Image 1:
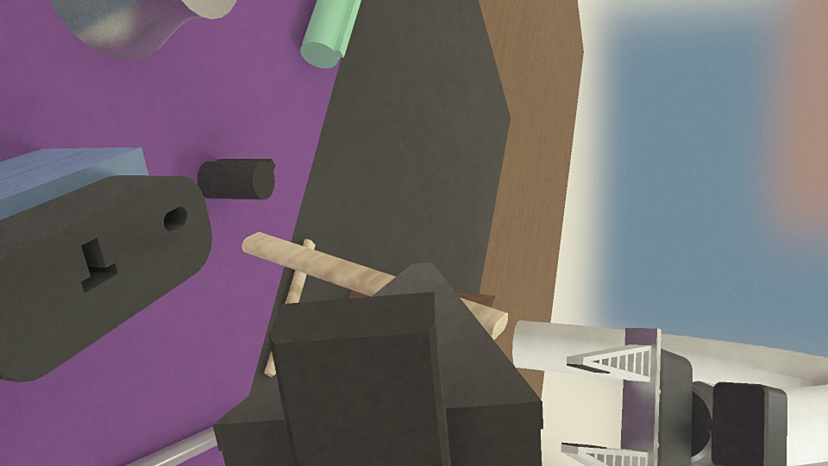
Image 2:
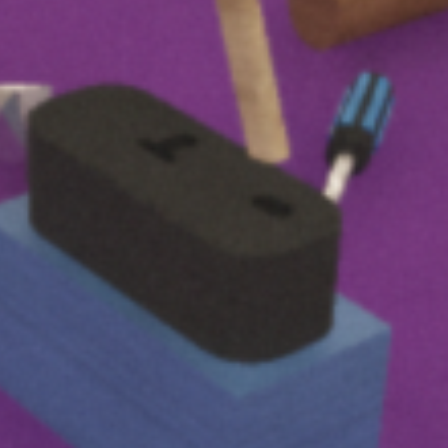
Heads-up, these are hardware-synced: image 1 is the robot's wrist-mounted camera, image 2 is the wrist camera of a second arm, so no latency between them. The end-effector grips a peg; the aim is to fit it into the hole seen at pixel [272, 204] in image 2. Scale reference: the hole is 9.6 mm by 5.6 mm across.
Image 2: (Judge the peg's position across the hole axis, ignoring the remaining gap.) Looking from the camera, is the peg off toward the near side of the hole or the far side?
Near side
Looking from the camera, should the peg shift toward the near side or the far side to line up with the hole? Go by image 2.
Far side
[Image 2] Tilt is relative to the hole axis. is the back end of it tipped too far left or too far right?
left
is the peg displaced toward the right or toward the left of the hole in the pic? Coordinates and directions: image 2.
toward the left
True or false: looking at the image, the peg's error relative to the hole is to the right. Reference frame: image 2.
False
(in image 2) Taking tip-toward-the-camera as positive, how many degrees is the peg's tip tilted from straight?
3 degrees
